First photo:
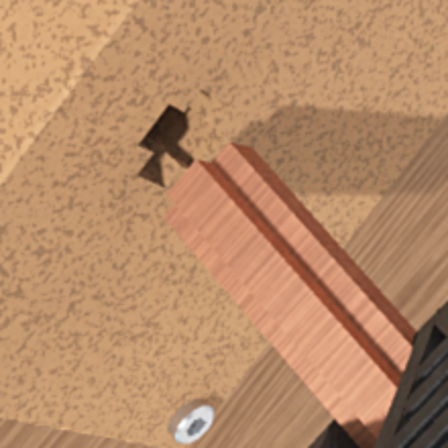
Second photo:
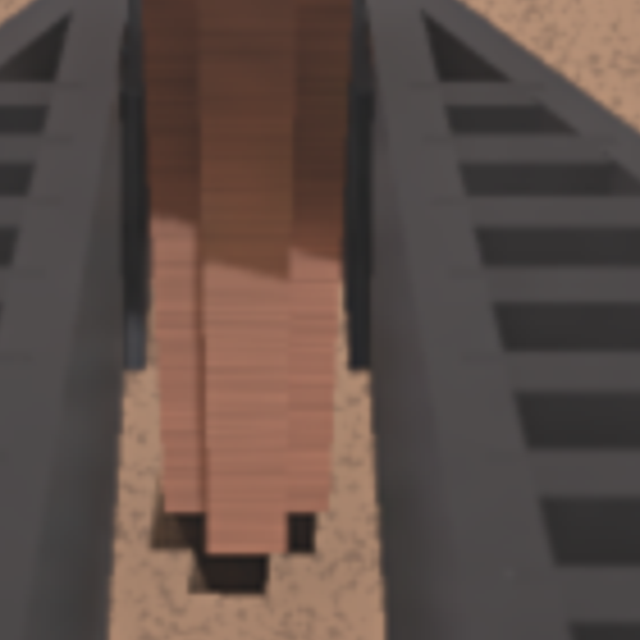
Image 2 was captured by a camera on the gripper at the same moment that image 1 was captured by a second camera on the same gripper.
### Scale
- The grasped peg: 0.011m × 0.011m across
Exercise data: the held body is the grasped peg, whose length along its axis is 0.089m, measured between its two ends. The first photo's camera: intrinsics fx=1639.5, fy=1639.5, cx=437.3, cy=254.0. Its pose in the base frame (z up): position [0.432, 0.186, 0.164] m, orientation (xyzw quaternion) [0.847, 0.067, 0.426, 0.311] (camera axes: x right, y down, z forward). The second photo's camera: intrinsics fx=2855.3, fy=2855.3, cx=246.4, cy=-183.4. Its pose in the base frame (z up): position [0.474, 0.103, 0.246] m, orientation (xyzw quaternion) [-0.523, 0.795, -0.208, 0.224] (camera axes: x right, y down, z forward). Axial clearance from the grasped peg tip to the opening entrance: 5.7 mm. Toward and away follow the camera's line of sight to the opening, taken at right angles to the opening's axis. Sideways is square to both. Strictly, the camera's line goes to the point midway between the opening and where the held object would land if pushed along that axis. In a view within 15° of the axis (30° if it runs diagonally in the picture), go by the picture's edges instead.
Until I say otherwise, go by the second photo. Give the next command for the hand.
Swing the grasped peg's back end 10° to the left and 4° toward the viewer, pivoting on its leading end. Twist it 5° clockwise, as seen from its back end. Move the grasped peg 1.6 mm to the left. Then guide it straight in.
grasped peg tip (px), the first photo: [208, 182]
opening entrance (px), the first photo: [182, 139]
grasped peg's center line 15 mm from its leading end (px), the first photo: [295, 281]
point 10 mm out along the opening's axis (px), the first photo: [241, 192]
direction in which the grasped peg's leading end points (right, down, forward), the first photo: [-0.64, -0.70, 0.31]
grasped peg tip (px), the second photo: [246, 478]
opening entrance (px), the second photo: [234, 513]
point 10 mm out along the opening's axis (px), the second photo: [212, 457]
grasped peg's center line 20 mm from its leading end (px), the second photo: [246, 317]
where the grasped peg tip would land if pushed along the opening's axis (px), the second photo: [258, 509]
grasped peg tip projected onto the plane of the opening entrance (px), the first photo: [175, 152]
